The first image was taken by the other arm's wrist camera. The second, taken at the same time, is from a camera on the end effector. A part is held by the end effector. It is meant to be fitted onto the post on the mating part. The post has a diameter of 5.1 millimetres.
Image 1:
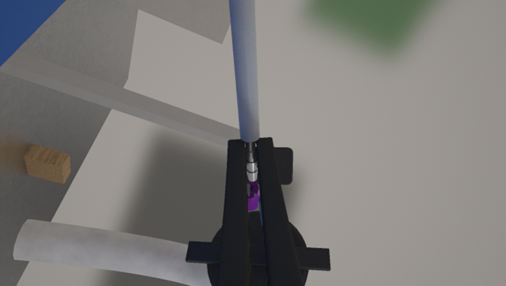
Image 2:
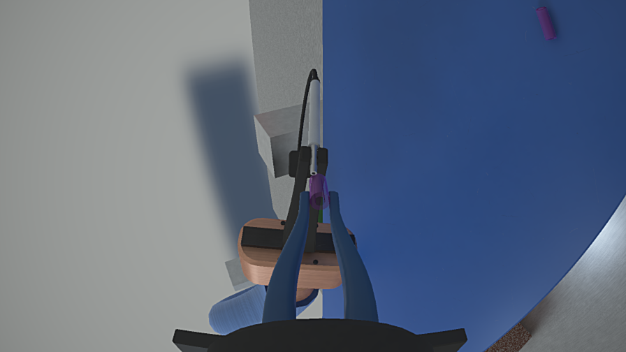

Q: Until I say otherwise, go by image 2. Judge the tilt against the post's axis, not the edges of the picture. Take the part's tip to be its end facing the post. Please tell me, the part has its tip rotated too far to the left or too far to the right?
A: Too far to the left.
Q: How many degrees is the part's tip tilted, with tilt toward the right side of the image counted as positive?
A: -2°
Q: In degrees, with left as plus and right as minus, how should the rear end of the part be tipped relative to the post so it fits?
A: +2°
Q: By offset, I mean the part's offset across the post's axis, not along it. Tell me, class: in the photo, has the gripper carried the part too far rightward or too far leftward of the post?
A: It has carried it too far rightward.
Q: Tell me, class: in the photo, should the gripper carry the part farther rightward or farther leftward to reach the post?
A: It should carry it farther leftward.
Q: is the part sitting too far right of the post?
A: yes
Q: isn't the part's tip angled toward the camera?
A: no
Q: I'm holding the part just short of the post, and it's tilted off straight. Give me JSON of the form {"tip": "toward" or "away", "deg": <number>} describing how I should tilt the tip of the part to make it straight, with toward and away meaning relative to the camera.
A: {"tip": "toward", "deg": 29}
